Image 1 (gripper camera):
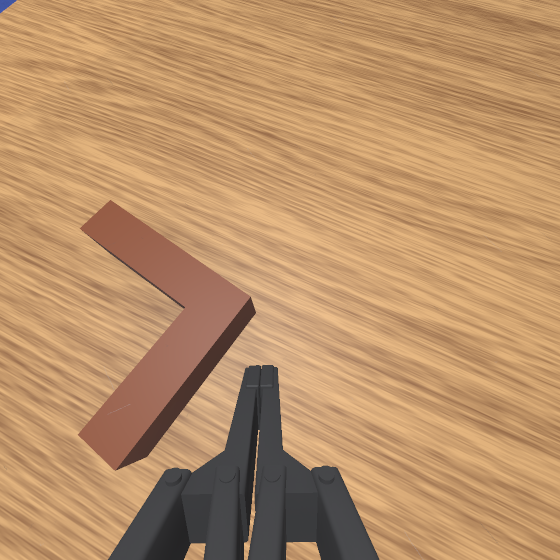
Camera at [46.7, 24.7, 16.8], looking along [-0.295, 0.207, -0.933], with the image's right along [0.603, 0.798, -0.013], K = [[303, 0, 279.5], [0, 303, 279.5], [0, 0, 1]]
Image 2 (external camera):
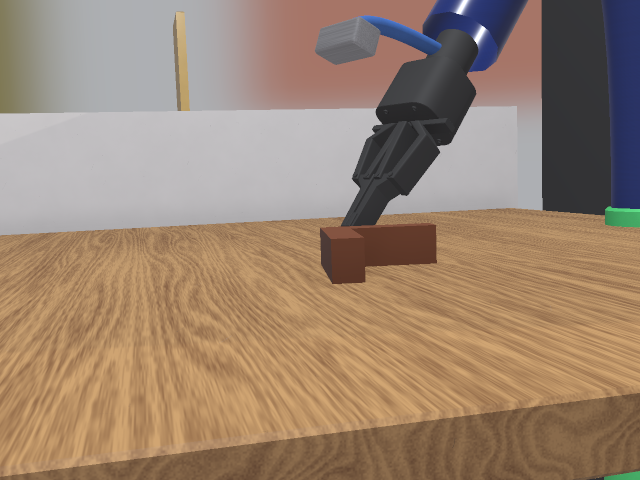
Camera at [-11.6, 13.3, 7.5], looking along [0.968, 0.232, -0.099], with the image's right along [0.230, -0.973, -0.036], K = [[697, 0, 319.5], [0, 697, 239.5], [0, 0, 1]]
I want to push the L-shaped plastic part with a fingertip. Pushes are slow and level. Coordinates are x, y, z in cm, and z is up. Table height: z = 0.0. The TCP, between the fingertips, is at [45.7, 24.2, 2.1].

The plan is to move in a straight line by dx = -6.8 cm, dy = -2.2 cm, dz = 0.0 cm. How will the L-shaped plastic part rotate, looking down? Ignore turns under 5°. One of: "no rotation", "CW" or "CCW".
no rotation

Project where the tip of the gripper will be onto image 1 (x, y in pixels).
[149, 300]

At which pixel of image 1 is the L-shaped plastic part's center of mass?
[169, 313]

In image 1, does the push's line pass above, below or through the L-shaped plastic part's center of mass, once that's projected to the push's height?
Through it
